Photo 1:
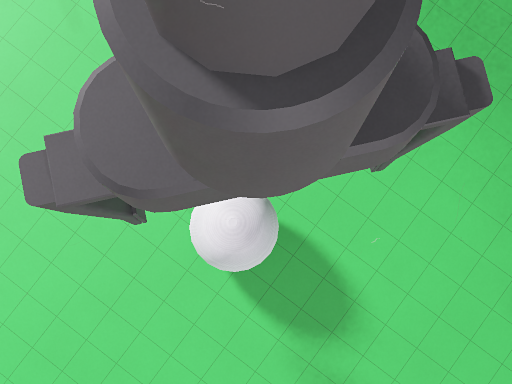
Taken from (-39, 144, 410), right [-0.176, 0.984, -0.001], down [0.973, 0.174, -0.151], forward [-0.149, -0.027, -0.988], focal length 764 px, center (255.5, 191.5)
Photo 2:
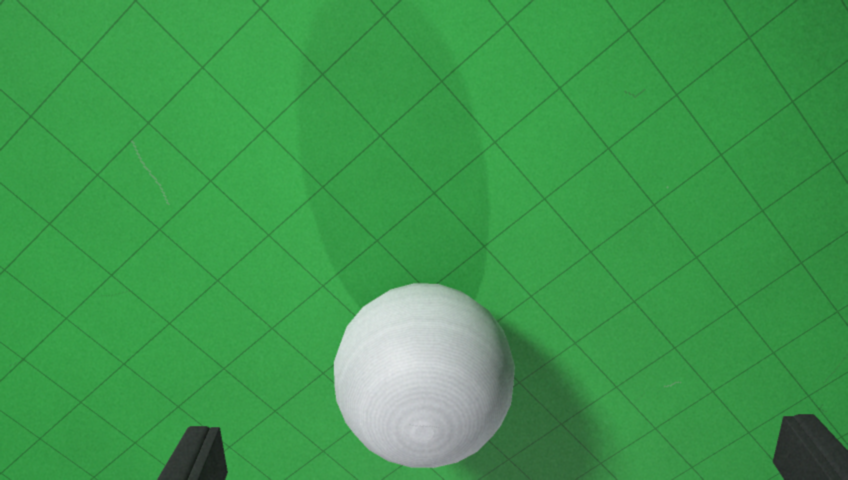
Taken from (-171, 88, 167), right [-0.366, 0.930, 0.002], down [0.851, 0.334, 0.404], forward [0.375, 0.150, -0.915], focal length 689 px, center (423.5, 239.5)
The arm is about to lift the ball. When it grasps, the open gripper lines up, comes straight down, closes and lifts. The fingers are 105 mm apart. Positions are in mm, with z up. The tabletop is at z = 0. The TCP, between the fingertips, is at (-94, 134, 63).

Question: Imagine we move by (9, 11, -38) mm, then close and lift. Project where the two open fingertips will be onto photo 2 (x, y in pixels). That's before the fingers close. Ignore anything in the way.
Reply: (297, 383) and (721, 374)

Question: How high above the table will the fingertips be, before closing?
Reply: 25 mm

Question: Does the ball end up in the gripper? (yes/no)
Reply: yes

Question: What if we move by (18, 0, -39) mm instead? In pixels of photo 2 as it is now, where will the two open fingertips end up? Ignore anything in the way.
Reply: (246, 396) and (662, 388)
